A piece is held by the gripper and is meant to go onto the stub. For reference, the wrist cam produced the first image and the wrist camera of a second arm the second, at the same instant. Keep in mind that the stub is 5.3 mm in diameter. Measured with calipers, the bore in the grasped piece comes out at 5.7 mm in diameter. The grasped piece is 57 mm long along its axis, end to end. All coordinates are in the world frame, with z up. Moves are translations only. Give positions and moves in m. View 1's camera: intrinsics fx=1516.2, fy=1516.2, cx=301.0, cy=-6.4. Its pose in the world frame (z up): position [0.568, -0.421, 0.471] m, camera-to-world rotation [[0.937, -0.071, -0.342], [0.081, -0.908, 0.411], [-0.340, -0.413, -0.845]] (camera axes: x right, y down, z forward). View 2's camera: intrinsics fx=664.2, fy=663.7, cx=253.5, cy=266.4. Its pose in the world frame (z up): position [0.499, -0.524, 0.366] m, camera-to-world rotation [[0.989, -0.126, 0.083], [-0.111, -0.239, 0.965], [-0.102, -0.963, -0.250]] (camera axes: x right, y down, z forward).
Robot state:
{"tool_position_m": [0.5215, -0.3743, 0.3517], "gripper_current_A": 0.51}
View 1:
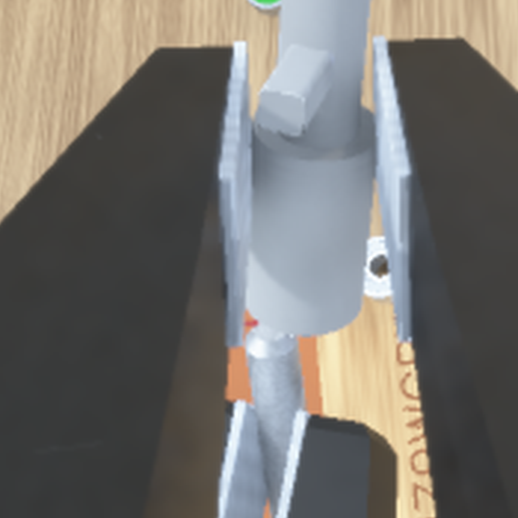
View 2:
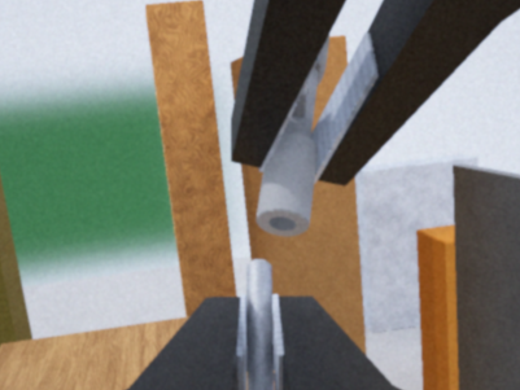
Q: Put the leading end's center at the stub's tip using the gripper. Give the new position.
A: [0.5156, -0.3758, 0.3446]
